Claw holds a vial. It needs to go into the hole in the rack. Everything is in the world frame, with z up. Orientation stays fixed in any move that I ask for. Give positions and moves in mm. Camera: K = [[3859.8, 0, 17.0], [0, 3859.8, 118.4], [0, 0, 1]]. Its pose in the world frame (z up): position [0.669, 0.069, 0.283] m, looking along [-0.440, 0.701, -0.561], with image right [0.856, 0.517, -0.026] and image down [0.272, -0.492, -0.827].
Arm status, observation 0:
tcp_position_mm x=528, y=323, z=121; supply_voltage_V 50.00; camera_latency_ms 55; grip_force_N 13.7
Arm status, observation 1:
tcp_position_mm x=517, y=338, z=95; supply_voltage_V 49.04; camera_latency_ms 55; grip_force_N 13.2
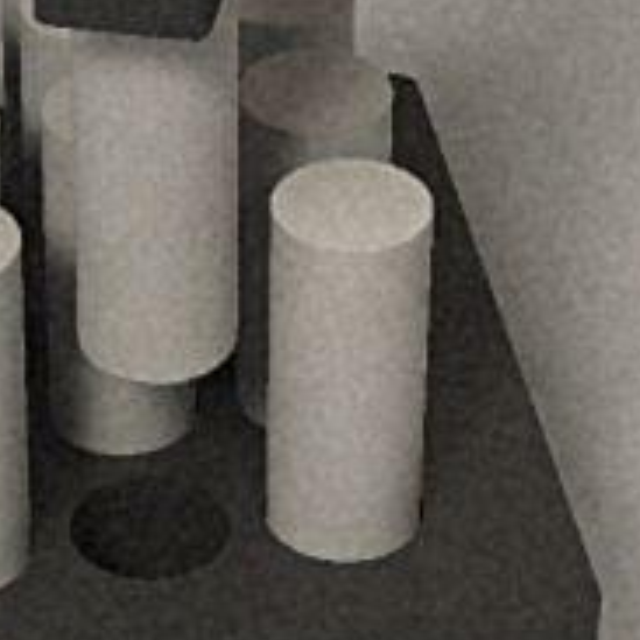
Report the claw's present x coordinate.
517
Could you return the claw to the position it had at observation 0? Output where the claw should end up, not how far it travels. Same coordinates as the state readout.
x=528, y=323, z=121
